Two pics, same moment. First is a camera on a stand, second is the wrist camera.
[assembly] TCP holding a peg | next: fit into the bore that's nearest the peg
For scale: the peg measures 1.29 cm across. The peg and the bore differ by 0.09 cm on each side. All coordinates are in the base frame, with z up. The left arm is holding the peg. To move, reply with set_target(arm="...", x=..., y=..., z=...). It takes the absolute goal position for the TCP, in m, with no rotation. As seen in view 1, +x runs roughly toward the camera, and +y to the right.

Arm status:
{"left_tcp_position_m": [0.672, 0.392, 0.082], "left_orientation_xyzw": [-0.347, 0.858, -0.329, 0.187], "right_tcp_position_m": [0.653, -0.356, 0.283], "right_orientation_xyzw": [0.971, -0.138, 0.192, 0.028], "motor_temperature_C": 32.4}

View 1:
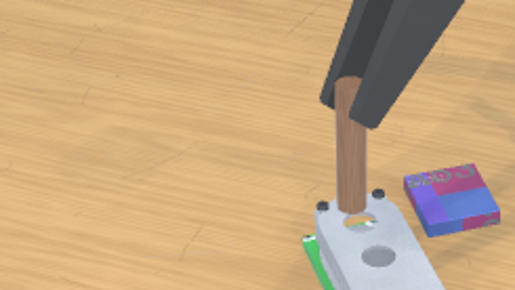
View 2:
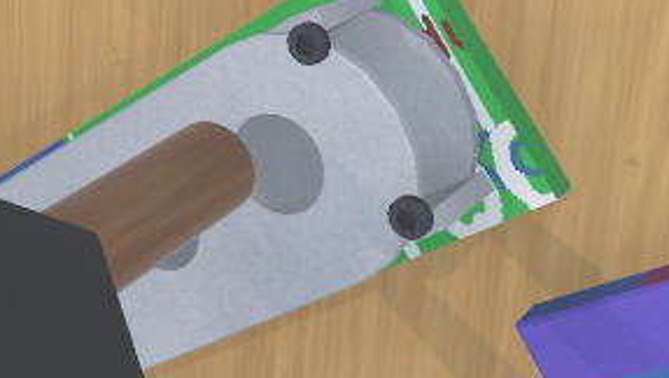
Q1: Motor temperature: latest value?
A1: 32.4 C
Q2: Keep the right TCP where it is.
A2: set_target(arm="right", x=0.653, y=-0.356, z=0.283)
